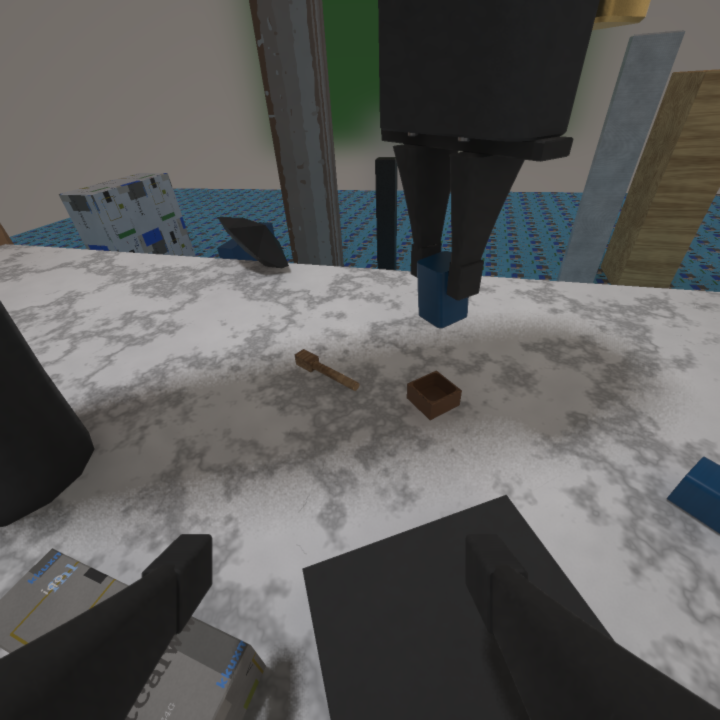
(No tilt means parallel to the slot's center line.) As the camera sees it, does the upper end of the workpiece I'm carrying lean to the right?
No
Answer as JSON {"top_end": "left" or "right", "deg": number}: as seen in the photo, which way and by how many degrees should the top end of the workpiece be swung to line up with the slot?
{"top_end": "right", "deg": 4.1}
